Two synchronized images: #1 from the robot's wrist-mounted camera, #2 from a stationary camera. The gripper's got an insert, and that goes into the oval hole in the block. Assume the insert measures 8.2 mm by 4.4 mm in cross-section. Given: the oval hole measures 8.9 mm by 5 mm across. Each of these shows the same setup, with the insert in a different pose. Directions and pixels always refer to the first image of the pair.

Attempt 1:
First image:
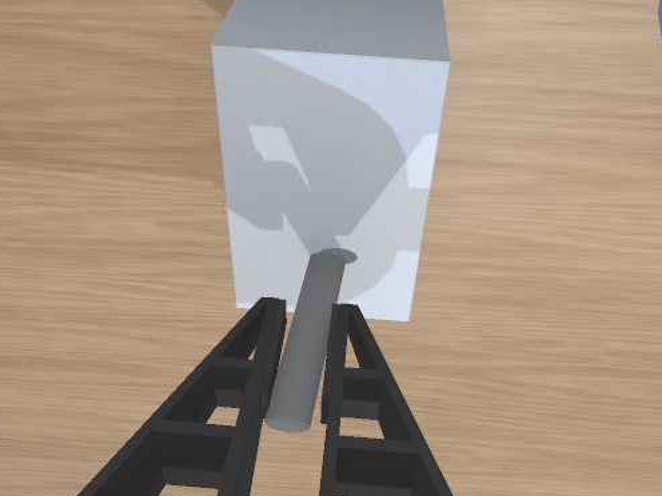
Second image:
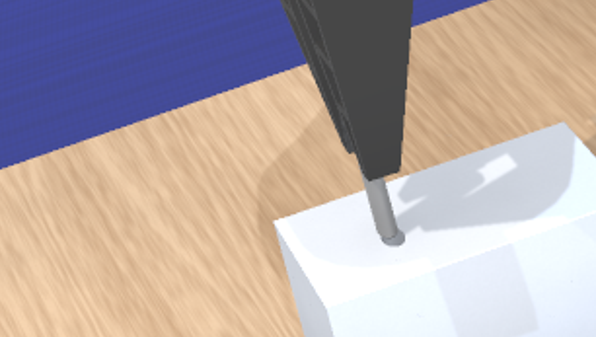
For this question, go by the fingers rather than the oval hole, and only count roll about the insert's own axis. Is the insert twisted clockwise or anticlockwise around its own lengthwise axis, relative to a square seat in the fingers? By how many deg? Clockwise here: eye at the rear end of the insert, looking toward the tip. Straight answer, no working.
0°
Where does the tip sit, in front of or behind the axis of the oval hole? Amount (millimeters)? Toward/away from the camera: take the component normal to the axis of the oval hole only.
Behind, 1 mm
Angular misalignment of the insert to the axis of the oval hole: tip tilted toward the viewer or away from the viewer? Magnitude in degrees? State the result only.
Toward, 1°

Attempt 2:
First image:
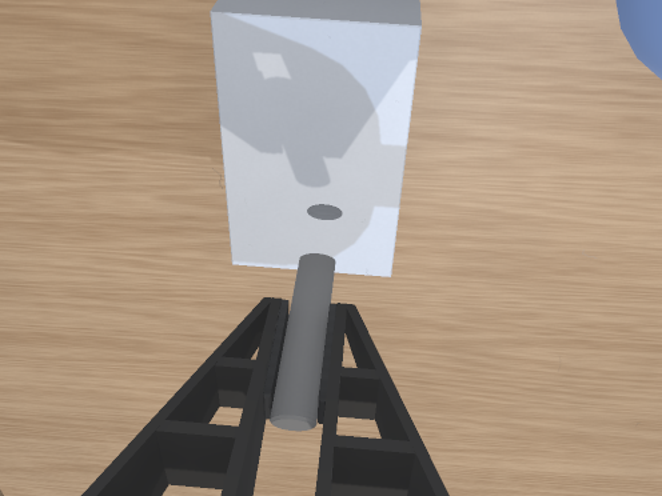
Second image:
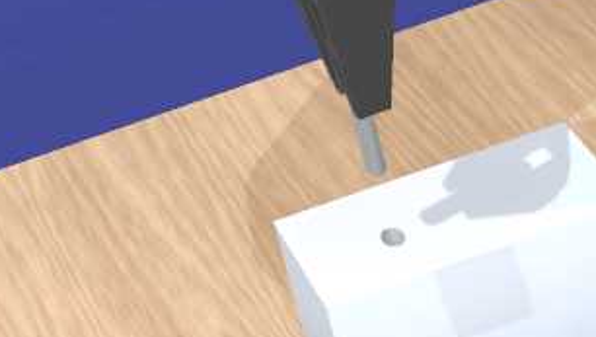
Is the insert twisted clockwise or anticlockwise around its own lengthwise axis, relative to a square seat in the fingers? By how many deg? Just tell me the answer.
0°
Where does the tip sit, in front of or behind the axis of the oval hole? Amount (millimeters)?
0 mm
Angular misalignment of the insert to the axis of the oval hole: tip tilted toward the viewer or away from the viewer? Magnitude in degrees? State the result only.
0°

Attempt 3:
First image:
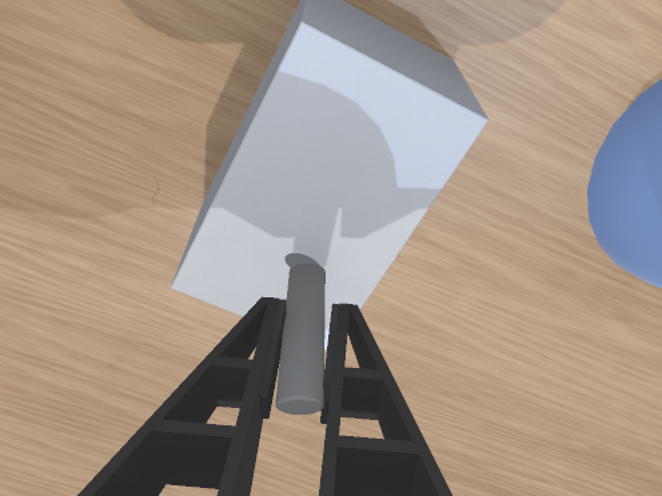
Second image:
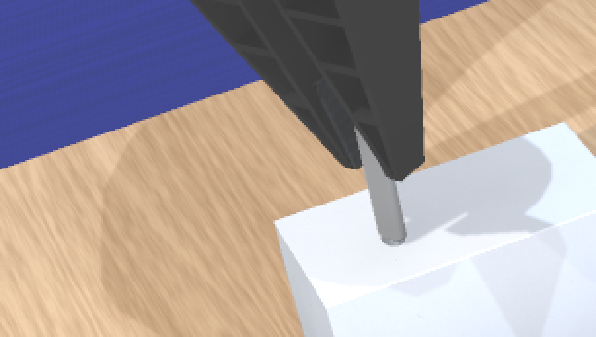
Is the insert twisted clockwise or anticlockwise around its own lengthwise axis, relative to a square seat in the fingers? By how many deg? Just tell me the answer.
0°
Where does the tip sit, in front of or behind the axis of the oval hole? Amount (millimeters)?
Behind, 1 mm
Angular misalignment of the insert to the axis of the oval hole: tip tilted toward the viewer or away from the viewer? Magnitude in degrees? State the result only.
Away, 2°
